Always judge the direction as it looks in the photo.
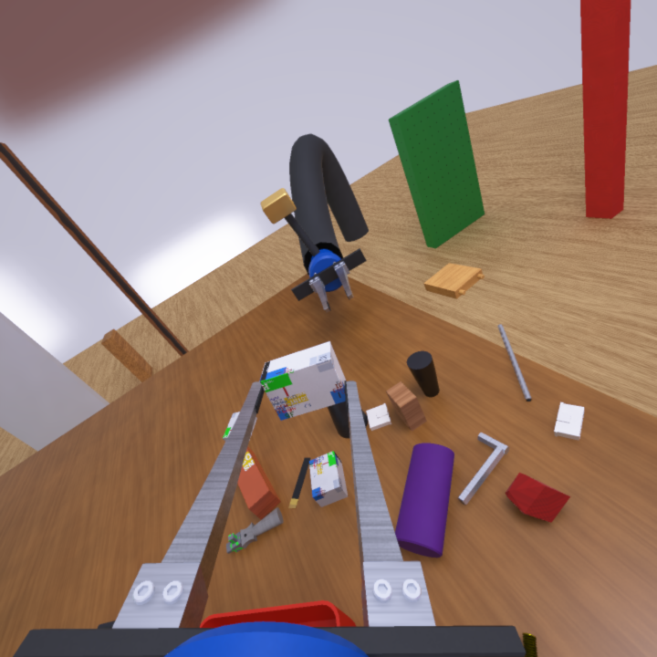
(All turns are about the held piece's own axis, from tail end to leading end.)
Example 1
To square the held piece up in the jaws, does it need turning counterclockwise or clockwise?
Clockwise
